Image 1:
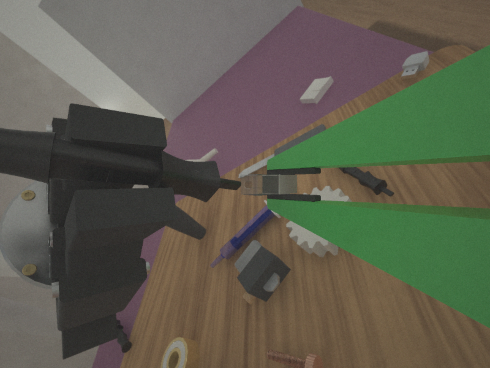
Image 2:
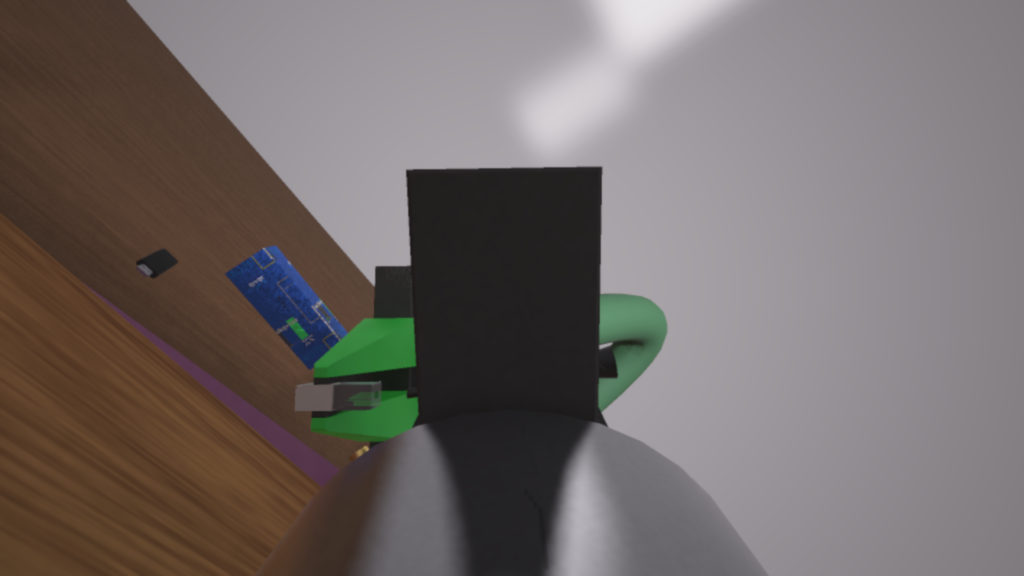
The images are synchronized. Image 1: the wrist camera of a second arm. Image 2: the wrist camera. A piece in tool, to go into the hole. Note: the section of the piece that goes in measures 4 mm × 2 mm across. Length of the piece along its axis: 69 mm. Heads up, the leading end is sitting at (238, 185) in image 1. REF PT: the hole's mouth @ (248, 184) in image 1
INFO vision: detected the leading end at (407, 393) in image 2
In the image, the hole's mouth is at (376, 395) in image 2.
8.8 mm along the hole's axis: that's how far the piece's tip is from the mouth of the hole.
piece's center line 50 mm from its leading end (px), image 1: (43, 157)
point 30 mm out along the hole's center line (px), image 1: (171, 186)
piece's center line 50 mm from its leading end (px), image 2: (556, 370)
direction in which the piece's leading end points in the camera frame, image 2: [-0.99, 0.16, 0.03]
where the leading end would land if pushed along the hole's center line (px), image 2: (381, 394)
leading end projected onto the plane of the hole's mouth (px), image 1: (256, 185)
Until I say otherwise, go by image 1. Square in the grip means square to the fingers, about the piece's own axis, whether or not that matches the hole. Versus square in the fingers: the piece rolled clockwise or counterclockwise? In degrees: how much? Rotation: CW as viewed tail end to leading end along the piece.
Hard to tell from this view: probably between 12 degrees counterclockwise and 46 degrees counterclockwise. I'd look again from closer, or from another side.
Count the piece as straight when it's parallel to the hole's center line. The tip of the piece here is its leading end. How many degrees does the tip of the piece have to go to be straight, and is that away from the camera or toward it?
3°, away from the camera
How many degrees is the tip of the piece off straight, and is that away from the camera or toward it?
3°, toward the camera
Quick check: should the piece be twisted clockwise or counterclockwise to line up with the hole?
clockwise
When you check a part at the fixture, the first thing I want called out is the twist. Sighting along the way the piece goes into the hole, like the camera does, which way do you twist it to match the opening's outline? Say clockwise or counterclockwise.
clockwise
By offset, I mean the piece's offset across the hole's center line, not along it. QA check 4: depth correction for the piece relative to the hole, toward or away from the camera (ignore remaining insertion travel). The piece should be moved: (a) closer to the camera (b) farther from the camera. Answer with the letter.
b
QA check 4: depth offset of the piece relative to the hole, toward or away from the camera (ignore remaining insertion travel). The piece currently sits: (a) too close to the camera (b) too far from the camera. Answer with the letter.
a
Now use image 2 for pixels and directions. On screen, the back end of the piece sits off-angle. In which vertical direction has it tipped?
Up
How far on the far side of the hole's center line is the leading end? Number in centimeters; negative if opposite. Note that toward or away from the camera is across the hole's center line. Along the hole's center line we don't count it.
0.49
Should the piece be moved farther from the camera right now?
No
